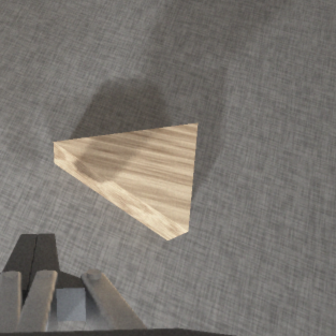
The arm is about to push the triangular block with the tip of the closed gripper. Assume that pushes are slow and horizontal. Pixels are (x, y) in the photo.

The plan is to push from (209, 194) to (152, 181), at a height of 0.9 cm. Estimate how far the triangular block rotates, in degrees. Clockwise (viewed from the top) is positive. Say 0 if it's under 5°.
0
